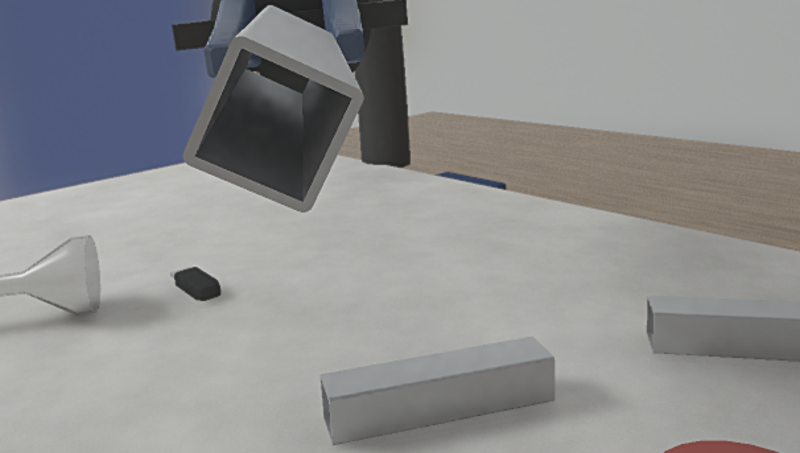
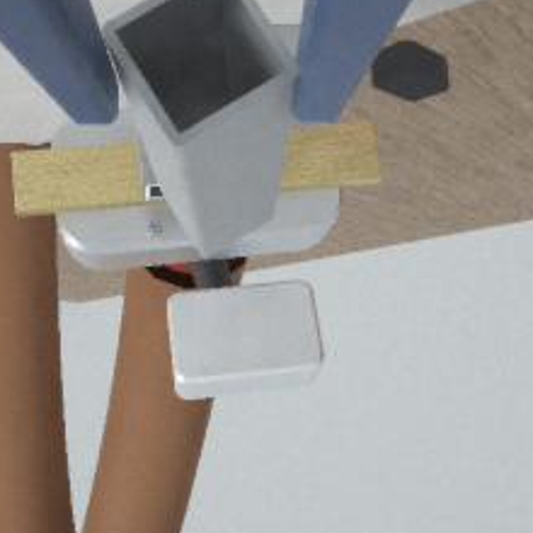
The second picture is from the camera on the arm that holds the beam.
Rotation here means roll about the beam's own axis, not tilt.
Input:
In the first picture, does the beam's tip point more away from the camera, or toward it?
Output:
toward

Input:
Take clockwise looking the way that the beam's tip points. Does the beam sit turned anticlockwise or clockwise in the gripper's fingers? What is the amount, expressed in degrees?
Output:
anticlockwise, 31 degrees

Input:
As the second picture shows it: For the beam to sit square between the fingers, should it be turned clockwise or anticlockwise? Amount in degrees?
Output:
clockwise, 31 degrees
